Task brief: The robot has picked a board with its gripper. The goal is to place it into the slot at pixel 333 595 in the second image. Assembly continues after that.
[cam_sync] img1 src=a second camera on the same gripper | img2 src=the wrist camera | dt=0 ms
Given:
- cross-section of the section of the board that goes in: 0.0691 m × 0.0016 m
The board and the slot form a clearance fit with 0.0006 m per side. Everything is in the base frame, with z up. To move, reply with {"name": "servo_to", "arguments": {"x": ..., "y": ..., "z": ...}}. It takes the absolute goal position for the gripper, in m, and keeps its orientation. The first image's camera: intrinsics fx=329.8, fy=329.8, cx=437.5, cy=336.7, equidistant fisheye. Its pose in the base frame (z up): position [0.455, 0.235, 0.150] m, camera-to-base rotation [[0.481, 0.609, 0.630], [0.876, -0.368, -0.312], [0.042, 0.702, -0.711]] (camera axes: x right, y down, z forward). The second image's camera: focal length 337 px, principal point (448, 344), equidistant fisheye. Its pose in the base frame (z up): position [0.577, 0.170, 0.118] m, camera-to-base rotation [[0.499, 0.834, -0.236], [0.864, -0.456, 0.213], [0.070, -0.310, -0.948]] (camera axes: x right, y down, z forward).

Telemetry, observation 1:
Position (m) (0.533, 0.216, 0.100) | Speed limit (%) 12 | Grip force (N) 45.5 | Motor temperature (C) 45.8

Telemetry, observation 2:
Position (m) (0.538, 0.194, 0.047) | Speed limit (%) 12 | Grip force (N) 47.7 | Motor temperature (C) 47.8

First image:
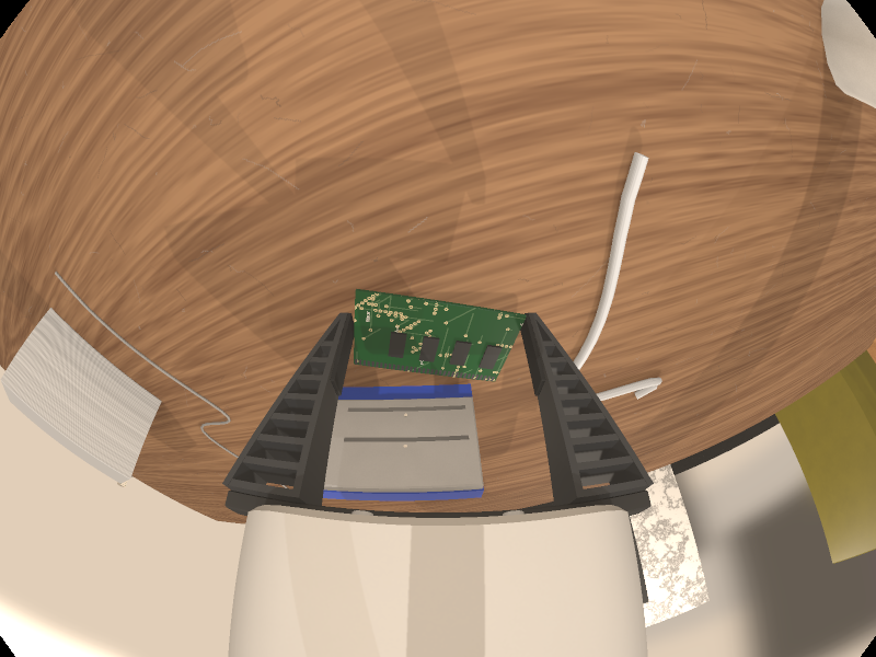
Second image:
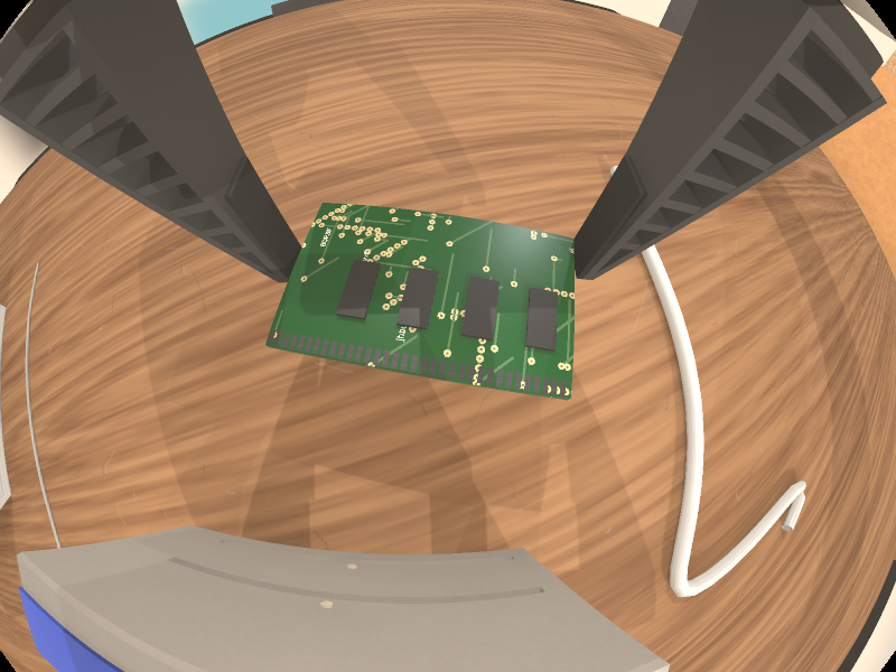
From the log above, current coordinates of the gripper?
(0.538, 0.194, 0.047)
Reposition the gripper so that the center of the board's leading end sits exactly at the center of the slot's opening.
{"name": "servo_to", "arguments": {"x": 0.568, "y": 0.163, "z": 0.061}}
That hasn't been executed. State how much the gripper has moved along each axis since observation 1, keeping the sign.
(0.005, -0.022, -0.053)
